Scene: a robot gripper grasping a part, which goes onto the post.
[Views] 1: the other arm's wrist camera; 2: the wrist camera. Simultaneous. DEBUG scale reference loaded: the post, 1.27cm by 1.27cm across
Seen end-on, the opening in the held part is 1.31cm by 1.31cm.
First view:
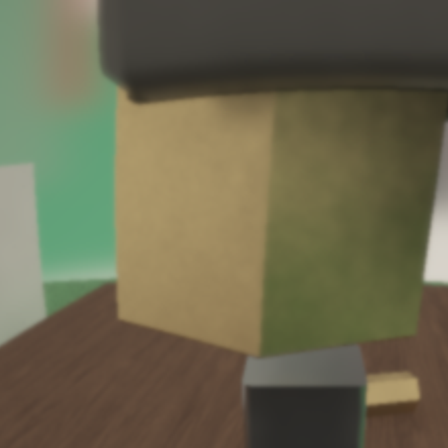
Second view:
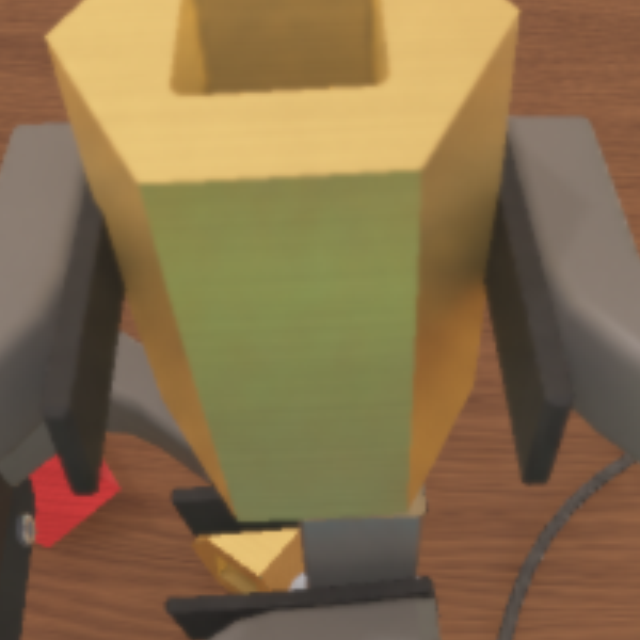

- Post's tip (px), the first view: (304, 362)
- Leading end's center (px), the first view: (270, 301)
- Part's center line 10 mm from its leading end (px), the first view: (276, 201)
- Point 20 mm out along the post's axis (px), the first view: (308, 176)
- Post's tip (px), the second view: (358, 464)
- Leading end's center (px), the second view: (317, 395)
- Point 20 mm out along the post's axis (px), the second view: (358, 350)
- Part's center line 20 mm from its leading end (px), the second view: (304, 273)
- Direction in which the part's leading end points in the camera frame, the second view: [0.01, 0.72, 0.70]
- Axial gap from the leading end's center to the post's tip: 8 mm
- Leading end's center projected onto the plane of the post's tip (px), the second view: (320, 437)
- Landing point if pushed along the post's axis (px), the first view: (271, 375)

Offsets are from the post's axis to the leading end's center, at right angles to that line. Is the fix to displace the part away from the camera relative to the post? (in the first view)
Yes

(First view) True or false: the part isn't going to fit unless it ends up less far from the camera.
False

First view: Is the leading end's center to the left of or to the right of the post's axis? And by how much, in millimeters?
4 mm left

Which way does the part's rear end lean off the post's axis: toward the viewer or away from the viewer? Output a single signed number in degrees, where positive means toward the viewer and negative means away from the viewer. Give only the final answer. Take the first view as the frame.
2

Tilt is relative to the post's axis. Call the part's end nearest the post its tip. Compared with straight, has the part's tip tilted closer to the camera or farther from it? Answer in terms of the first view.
Farther from the camera.

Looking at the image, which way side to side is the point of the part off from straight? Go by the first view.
Left

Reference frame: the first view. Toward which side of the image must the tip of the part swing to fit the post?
Right

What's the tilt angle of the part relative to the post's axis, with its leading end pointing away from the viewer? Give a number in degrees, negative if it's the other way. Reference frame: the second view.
3

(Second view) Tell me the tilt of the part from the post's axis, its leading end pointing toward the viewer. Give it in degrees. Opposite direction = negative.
-3

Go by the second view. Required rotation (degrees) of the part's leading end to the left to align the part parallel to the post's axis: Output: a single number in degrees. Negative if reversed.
1

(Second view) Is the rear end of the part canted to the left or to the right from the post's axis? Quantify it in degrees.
1° left
